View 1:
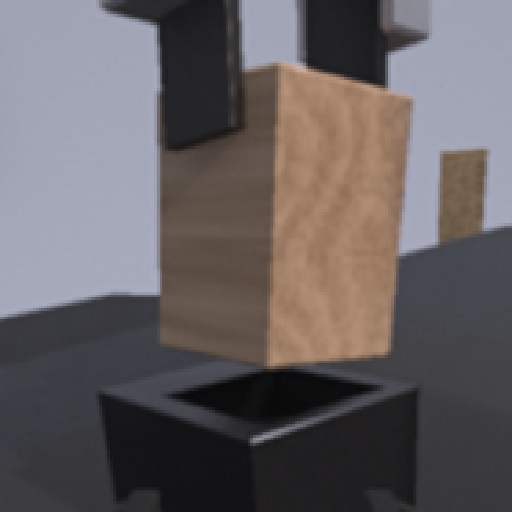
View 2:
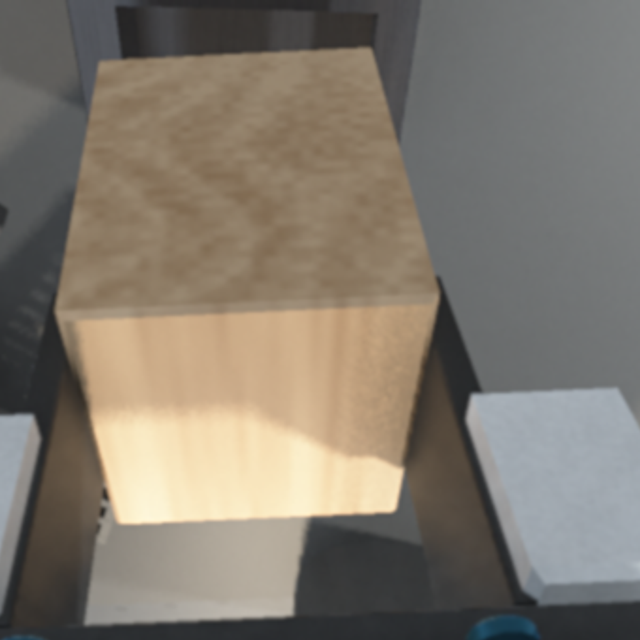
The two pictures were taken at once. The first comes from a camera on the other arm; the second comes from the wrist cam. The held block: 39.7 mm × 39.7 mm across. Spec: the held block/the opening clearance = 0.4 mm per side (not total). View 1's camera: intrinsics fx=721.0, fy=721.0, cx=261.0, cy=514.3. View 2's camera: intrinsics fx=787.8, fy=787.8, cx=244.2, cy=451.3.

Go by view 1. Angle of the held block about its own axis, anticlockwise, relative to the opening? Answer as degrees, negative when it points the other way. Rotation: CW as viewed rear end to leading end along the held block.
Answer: 1.3
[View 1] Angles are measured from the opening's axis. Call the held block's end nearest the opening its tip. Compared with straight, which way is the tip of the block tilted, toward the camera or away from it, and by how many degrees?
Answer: Toward the camera, 4.5°
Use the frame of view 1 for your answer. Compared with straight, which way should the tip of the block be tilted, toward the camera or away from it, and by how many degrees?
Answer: Away from the camera, 4.5°
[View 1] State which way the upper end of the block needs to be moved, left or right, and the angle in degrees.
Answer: Left, 5.6 degrees
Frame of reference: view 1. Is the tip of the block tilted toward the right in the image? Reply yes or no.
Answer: no
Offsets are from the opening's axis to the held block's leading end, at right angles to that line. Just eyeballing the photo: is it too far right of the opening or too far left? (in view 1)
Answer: It's too far right.
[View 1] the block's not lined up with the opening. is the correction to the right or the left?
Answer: to the left
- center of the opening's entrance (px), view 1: (272, 391)
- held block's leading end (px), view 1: (273, 352)
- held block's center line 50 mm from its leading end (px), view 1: (283, 122)
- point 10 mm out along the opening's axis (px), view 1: (270, 352)
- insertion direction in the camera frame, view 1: [0.06, 0.91, 0.42]
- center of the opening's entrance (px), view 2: (246, 134)
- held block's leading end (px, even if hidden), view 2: (240, 173)
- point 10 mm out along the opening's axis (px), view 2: (240, 166)
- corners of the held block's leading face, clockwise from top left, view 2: (106, 63), (364, 50), (347, 260), (141, 270)
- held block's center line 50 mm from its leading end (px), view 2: (250, 395)
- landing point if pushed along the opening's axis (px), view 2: (245, 140)
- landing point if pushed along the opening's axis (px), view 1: (275, 392)
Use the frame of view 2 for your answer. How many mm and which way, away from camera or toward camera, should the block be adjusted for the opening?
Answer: 1.3 mm toward the camera.
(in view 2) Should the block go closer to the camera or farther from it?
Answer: Closer
